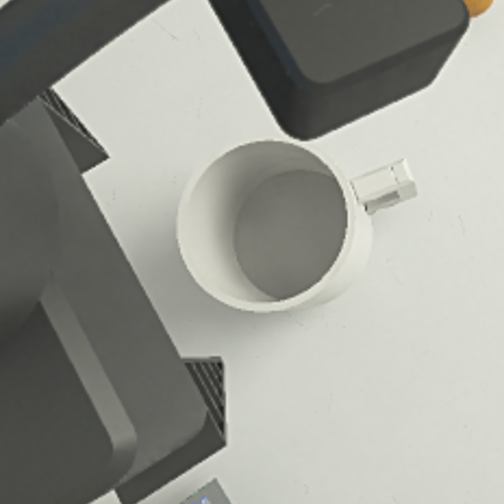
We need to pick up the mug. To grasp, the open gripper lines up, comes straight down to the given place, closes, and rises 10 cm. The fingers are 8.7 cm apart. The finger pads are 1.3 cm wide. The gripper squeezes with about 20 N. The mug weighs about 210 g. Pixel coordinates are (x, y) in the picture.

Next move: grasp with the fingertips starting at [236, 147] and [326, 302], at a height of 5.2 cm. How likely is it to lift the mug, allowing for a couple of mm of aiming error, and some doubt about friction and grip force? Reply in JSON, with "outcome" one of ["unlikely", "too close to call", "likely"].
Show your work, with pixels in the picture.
Way in: clear.
The fingers overlap it by 3.2 cm from their tips.
Width at the pads: 7.7 cm
Once gripped, the pads press on it head-on.
Weight: about 210 g
Center of mass: [299, 225], 0.6 cm horizontally from the middle of where it's gripped
The pads can hold that.
Answer: {"outcome": "likely"}
